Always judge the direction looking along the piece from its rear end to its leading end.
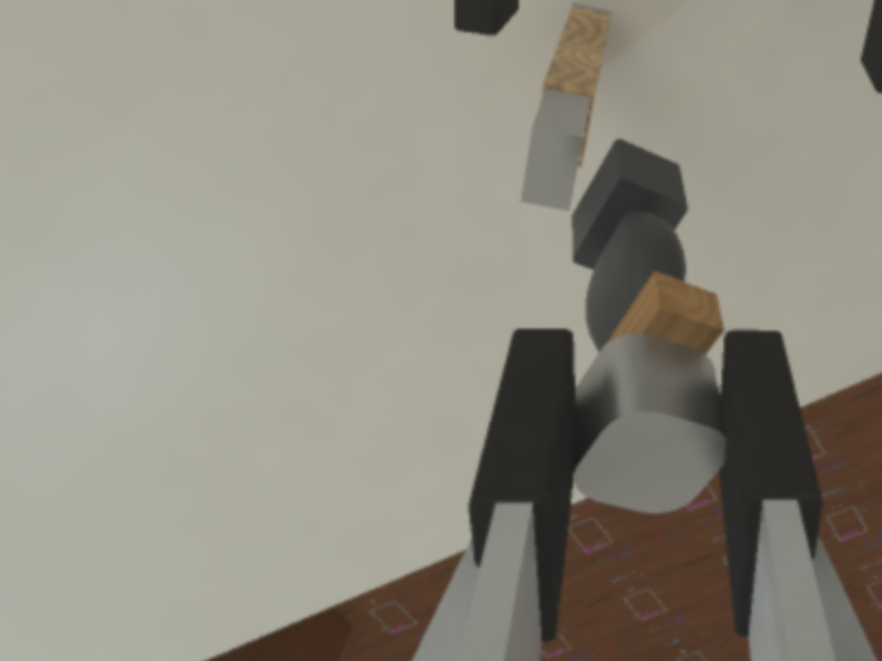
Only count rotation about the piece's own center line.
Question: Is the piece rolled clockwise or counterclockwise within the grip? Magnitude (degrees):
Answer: Clockwise, 27.2°
